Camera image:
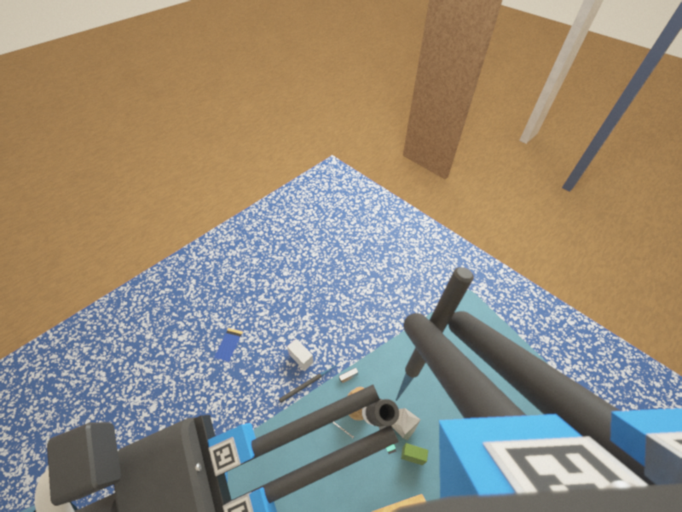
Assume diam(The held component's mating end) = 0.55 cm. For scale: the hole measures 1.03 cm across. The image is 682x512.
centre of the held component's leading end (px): (396, 400)
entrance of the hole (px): (387, 412)
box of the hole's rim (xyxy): [379, 403, 395, 421]
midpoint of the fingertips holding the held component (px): (438, 324)
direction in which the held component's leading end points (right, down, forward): [-0.13, 0.71, 0.69]
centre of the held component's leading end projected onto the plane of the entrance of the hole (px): (389, 401)
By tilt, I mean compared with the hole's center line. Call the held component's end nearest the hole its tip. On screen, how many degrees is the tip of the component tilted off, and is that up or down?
22.1°, down
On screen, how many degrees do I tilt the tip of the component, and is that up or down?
22.1°, up
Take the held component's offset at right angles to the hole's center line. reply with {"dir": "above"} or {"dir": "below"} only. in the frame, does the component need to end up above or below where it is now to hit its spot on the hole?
{"dir": "below"}
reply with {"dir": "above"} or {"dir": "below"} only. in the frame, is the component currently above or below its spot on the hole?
{"dir": "above"}
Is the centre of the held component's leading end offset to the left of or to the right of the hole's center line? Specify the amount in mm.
right, 2.2 mm
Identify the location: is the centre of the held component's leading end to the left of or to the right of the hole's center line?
right
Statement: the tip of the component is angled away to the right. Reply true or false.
false
